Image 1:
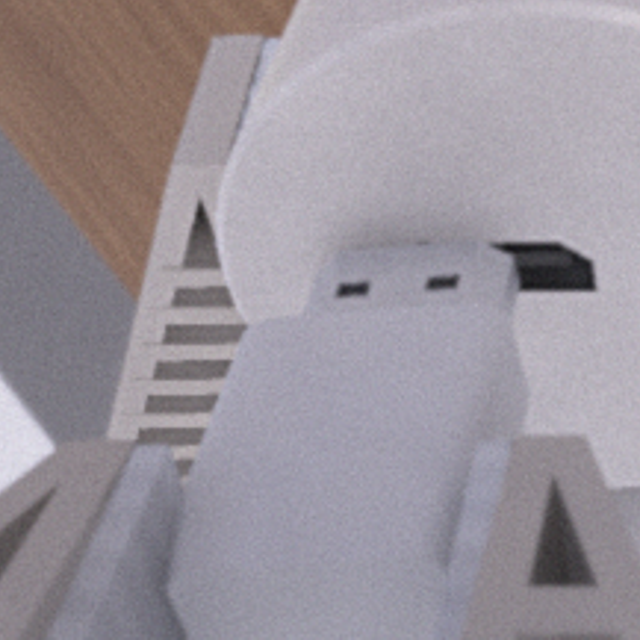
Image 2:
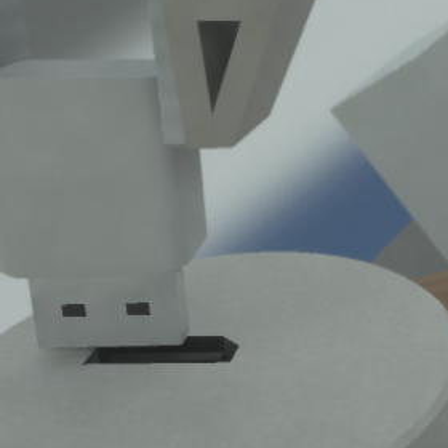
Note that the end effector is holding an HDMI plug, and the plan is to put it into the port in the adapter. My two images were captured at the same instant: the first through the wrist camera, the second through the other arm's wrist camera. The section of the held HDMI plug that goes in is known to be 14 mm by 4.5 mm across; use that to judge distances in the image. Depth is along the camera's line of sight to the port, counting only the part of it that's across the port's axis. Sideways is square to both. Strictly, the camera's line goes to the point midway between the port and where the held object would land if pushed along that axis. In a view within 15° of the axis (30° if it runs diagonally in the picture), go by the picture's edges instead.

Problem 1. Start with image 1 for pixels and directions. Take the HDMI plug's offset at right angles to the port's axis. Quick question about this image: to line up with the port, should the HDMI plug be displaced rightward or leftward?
It should be displaced rightward.
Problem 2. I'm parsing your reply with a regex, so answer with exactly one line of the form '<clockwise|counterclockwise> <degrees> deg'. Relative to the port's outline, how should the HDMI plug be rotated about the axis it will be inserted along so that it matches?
clockwise 4 deg
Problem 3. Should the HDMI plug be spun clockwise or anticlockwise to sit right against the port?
clockwise
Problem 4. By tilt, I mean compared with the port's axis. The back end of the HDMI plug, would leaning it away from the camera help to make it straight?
Yes
